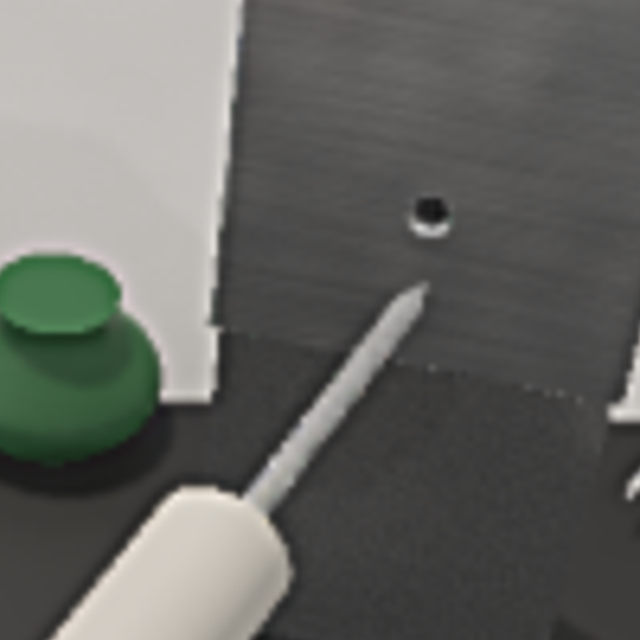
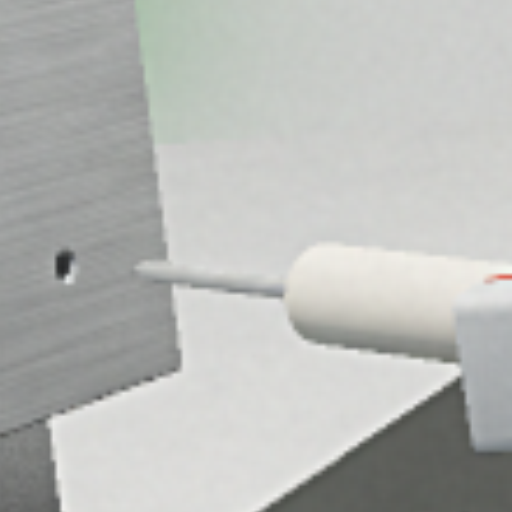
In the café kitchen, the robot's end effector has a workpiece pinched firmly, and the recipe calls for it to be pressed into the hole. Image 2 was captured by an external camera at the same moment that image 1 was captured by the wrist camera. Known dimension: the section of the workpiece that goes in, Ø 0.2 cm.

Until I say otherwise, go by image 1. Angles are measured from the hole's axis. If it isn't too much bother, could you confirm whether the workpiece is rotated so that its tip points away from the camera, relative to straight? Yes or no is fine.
No
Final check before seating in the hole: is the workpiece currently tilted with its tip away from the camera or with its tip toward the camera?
It is tilted with its tip 2° toward the camera.
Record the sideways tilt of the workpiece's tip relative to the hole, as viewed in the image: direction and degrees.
Right, 17°
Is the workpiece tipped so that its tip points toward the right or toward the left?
Its tip points toward the right.
